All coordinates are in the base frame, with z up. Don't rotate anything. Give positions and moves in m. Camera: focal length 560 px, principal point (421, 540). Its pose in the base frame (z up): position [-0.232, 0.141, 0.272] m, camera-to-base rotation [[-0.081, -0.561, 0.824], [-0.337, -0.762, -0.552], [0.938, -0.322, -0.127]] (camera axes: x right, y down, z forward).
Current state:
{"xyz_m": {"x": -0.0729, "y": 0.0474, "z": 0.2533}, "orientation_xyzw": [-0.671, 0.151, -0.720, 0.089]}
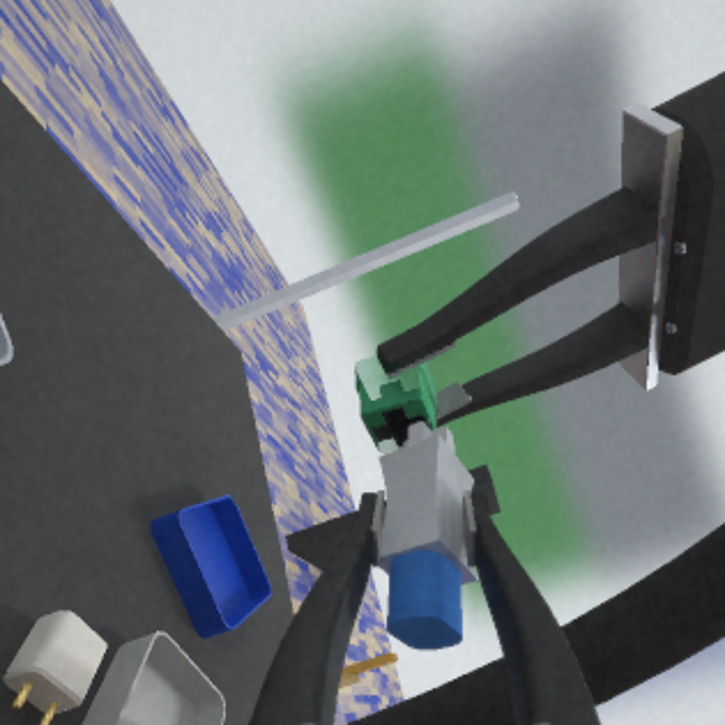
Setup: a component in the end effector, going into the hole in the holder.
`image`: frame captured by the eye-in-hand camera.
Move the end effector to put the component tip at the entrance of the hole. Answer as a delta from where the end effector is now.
{"x": 0.0133, "y": 0.0016, "z": -0.0093}
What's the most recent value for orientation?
[-0.671, 0.151, -0.720, 0.089]
